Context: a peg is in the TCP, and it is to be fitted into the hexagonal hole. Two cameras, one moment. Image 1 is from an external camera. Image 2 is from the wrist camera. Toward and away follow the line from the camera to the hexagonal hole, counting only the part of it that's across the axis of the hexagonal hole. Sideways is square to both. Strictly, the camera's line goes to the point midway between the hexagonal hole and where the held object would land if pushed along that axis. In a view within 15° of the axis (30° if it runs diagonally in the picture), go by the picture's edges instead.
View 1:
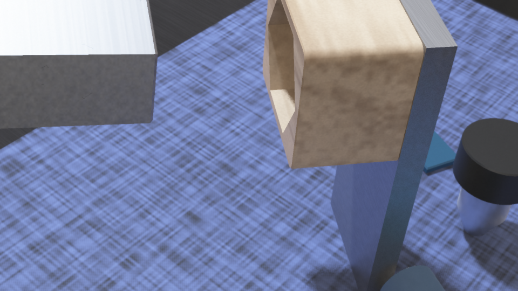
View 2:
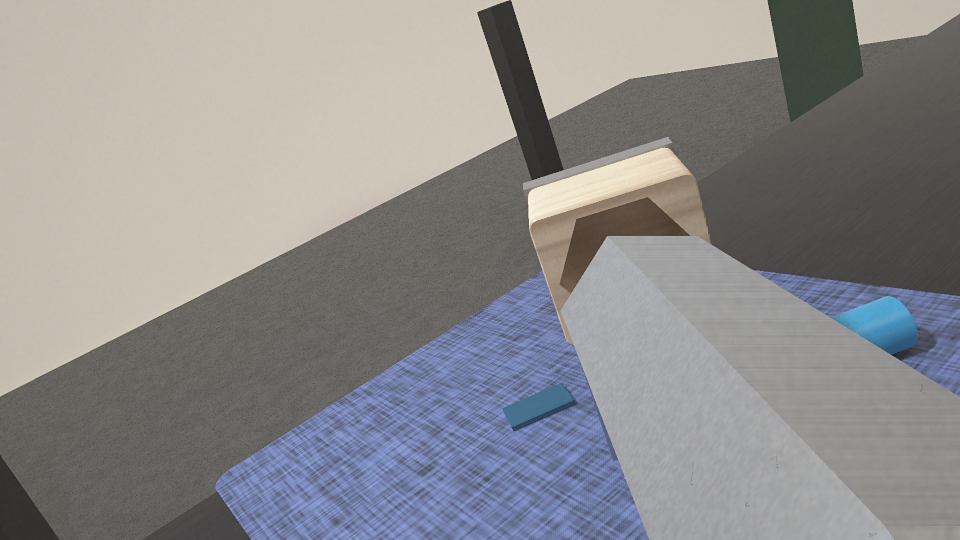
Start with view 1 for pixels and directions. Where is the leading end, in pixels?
(143, 60)
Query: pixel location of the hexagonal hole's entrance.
(280, 65)
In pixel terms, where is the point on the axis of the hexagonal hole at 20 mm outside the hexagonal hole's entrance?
(214, 69)
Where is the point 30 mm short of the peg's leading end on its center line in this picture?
(34, 61)
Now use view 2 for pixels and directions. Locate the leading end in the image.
(647, 309)
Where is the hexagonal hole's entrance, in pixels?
(628, 264)
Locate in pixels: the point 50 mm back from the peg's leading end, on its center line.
(714, 392)
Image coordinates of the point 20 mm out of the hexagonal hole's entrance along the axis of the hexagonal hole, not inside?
(638, 292)
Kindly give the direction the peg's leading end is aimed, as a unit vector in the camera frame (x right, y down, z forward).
[0.00, -0.23, 0.97]
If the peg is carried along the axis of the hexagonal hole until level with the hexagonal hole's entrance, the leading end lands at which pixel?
(624, 250)
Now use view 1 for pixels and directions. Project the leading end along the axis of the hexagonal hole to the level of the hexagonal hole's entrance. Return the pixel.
(282, 52)
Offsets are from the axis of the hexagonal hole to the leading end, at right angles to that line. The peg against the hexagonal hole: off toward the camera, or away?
toward the camera
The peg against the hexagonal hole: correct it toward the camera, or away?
away
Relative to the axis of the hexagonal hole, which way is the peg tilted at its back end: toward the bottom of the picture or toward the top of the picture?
Up
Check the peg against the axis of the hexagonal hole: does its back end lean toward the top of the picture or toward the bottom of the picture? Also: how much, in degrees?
Up, 3°
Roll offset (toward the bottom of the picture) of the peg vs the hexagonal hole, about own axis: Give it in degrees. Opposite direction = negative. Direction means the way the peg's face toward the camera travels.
19
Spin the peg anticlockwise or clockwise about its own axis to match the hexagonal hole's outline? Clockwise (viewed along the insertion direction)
Anticlockwise
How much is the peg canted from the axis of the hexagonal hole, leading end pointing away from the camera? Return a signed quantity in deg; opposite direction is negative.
9
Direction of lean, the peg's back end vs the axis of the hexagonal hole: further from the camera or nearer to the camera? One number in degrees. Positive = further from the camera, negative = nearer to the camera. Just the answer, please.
-9
